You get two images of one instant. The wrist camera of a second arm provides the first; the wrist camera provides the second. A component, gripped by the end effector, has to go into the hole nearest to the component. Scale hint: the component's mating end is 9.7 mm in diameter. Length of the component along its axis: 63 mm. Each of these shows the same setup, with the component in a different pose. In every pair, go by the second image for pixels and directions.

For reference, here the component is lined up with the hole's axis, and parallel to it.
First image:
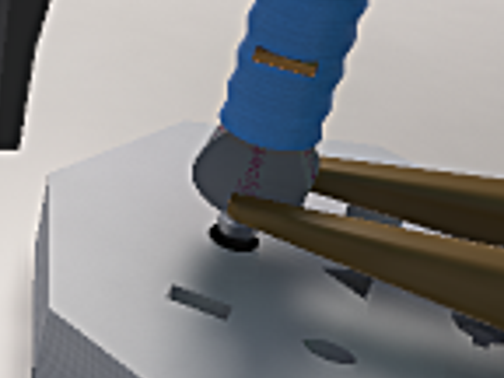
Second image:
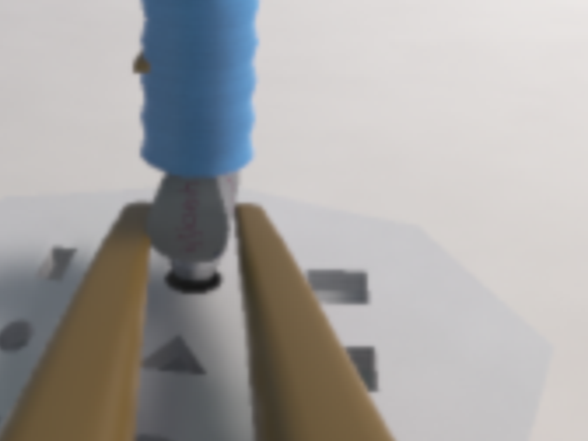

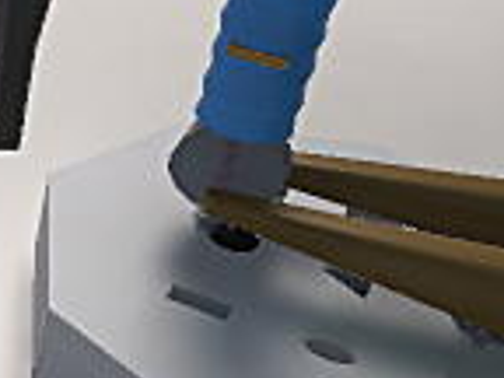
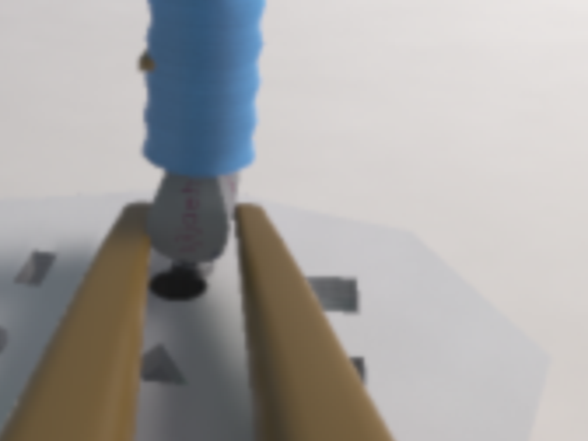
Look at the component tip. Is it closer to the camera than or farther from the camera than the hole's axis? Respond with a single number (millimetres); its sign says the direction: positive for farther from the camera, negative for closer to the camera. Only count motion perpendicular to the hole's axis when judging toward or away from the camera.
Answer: 5.5
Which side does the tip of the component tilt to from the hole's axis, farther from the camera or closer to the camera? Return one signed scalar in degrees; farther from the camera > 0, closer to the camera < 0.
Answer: 0

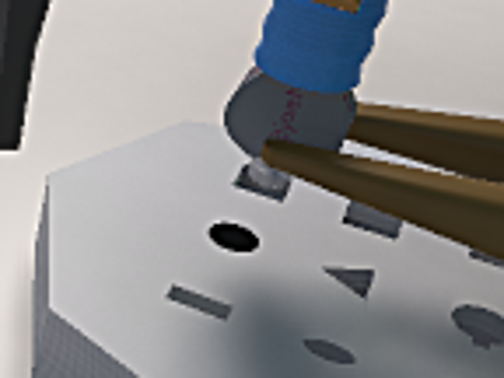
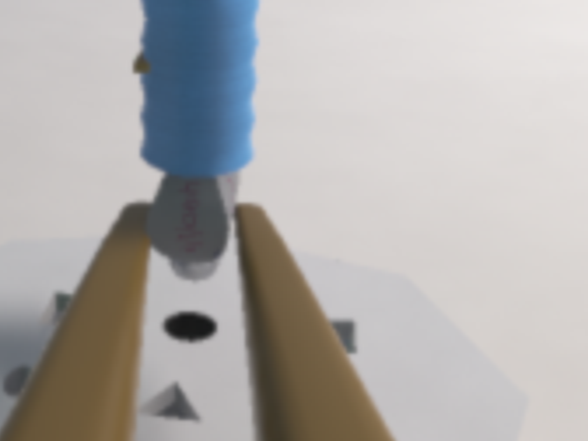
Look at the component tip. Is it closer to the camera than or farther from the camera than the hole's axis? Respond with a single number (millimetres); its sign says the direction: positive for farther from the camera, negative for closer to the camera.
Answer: -3.1
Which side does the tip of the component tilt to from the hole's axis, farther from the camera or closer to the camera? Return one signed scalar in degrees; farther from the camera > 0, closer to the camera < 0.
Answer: 1

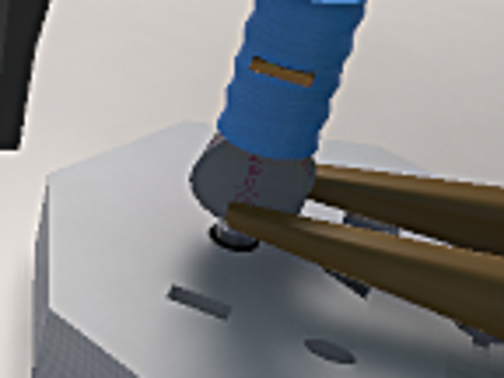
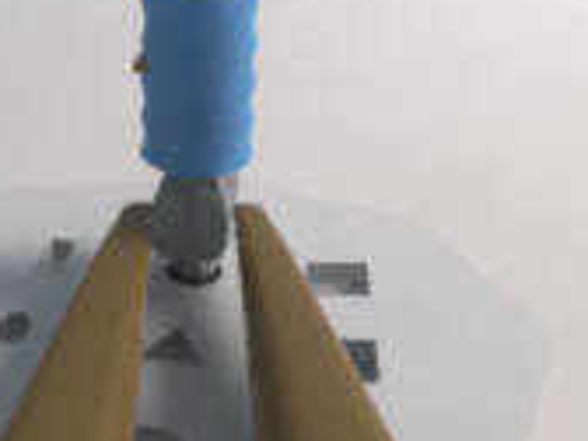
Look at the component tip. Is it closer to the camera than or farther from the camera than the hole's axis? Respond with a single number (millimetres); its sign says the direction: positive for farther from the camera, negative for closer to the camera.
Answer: 0.0
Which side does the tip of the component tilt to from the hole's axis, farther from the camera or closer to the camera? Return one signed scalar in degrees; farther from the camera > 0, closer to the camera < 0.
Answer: 0
